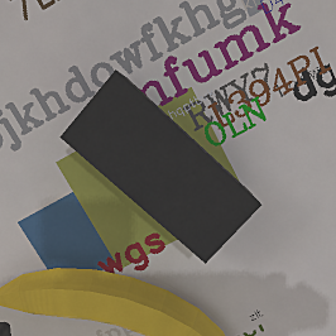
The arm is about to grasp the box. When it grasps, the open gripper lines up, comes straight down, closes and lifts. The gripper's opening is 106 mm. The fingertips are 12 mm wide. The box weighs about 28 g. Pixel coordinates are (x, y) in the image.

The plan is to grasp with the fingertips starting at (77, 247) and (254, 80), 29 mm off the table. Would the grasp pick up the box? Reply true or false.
true
